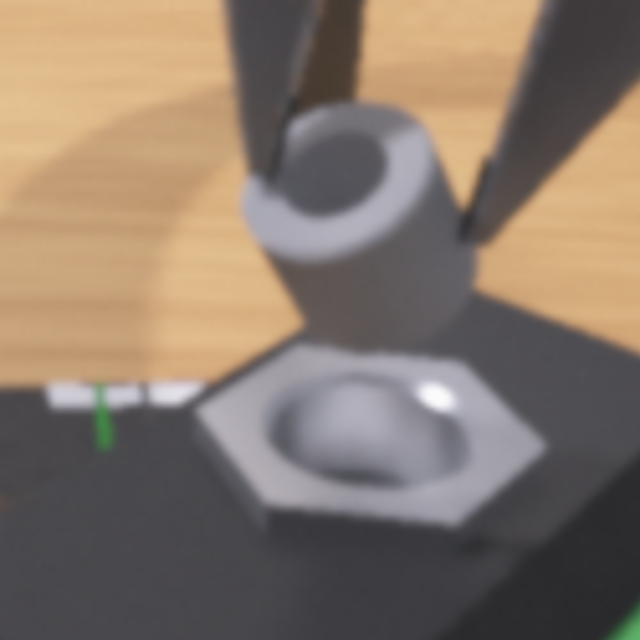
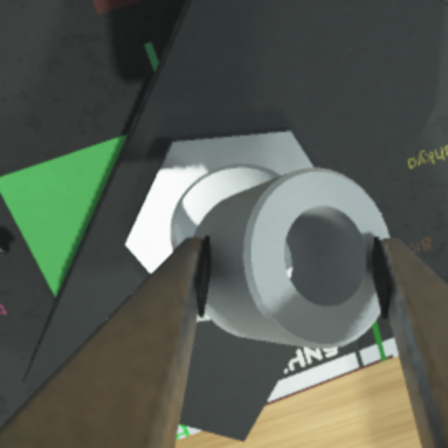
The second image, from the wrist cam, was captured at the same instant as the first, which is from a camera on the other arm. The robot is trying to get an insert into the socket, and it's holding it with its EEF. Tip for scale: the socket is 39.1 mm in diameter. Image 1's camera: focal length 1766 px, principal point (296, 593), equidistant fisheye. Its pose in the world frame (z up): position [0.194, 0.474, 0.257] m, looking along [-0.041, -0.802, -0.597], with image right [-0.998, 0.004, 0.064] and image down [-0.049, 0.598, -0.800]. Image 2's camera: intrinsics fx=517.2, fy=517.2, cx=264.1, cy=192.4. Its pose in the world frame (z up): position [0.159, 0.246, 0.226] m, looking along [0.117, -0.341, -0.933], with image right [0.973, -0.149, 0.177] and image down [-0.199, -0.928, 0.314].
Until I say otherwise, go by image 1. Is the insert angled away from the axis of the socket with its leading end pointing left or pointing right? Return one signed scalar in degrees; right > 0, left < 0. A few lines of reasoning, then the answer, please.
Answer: Leading end at (386, 276)
20 mm back along its center line: (351, 205)
If it were straight, that would be at (396, 173)
The difference has a component of 42.0 px left
At about 5.79 px/mm, that's 42.0 / 5.79 = 7.3 mm
Its back end leans asin(7.3 / 20) = 21° that way, so its leading end points right
Answer: 21
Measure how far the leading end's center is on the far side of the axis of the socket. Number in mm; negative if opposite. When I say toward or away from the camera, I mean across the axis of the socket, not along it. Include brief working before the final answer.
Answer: Image 1: leading end at (386, 276), socket at (371, 428)
Image 2: leading end at (257, 263), socket at (239, 230)
Let g be the gap along the axis, d the offset away from image 1's camera, and s the offset to the right in image 1
s ≈ 0.0 mm
In image 1 it looks 27.4 mm out along the axis: 0.86 g + 0.52 d = 27.4
In image 2 it looks 8.6 mm out along the axis: 0.4 g + 0.89 d - 0.21 s = 8.6
Solving: g = 35.7 mm, d = -6.4 mm
Answer: -6.4
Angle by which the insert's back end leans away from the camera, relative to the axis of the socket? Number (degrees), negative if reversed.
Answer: -26
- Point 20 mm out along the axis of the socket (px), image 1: (380, 336)
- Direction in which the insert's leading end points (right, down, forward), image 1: [0.34, 0.46, 0.82]
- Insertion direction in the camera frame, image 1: [-0.06, 0.80, 0.60]
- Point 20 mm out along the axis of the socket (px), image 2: (249, 259)
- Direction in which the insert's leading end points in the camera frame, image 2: [-0.48, 0.17, 0.86]
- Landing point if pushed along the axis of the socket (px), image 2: (238, 210)
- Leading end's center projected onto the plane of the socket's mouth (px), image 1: (369, 446)
